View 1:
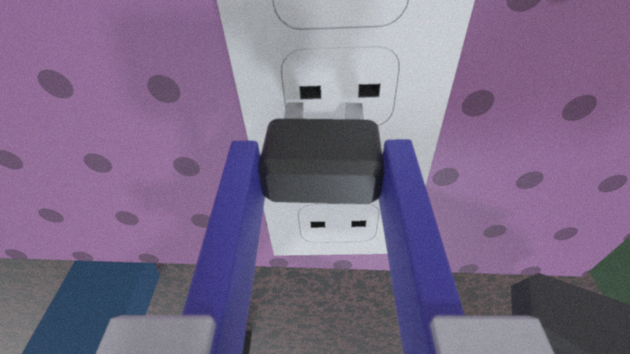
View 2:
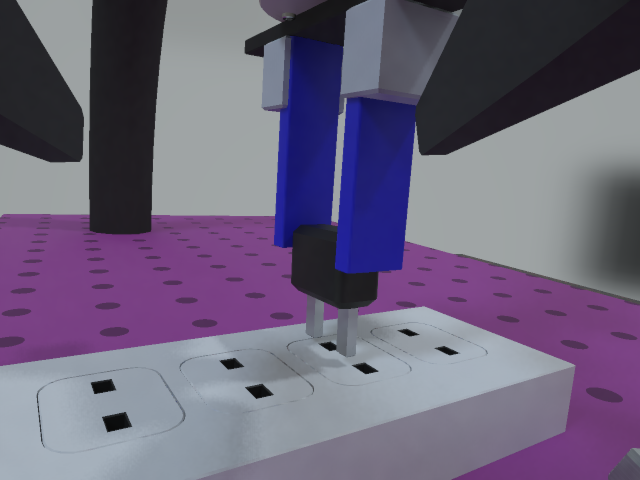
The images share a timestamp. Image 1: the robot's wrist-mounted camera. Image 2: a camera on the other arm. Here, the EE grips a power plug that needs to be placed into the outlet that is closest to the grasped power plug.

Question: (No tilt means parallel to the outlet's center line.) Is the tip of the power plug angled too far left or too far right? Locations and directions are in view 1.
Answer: Too far right
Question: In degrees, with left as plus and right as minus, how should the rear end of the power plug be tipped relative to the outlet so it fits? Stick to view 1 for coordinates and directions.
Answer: -2°
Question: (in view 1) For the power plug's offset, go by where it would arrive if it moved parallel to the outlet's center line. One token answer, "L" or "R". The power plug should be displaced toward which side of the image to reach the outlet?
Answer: R
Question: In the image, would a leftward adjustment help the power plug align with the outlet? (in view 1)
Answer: No
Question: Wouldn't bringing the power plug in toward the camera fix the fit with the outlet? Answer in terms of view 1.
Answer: Yes
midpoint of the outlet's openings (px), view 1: (339, 91)
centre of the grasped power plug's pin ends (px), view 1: (324, 106)
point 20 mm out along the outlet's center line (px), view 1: (342, 123)
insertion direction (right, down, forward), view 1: [0.01, -0.70, 0.71]
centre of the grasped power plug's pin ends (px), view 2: (329, 344)
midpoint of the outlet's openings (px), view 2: (346, 356)
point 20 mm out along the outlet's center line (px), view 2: (350, 304)
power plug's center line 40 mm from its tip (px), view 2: (334, 237)
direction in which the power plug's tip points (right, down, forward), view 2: [-0.04, 0.99, 0.13]
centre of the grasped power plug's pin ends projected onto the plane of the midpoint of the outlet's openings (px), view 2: (328, 352)
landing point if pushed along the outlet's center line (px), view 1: (324, 101)
